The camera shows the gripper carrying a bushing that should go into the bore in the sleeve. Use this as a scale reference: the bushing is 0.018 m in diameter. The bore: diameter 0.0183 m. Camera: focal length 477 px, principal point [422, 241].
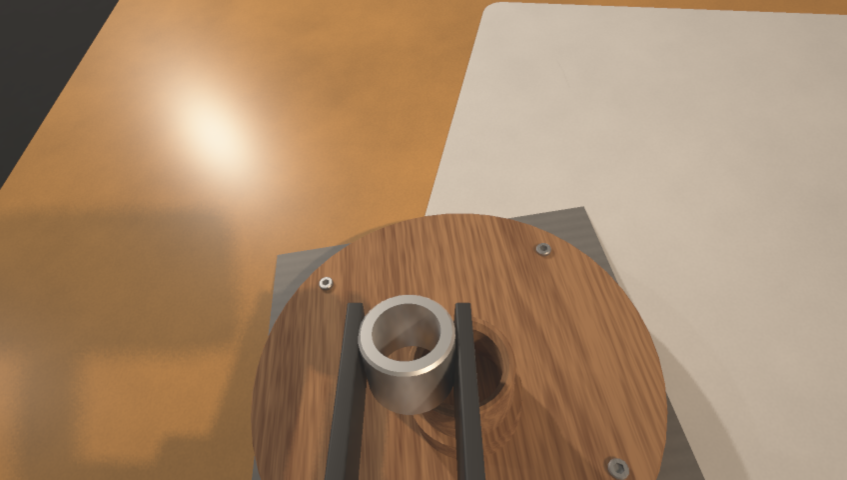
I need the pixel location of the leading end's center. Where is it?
[411, 372]
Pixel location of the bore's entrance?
[460, 362]
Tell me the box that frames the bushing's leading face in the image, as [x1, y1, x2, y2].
[368, 335, 455, 414]
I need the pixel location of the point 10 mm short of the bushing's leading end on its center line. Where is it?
[408, 345]
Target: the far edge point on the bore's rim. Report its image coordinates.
[451, 326]
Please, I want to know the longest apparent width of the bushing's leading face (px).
88 px
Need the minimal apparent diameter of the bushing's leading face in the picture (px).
78 px
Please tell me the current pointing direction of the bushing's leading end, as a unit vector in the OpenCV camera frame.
[0.05, 0.71, 0.70]
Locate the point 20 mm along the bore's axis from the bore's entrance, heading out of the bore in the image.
[454, 315]
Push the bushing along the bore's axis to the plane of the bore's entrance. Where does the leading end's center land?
[414, 382]
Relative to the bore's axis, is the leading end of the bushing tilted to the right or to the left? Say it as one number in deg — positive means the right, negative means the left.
-5
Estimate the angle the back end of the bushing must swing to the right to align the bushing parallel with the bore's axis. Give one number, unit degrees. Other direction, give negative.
-5
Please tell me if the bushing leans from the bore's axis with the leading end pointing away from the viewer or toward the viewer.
toward
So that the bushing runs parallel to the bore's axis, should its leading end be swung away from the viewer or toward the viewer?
away
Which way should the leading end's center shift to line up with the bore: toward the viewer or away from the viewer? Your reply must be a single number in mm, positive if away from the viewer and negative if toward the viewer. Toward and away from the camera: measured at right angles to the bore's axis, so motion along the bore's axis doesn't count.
+2.1
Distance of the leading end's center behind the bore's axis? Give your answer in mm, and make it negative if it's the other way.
-2.1
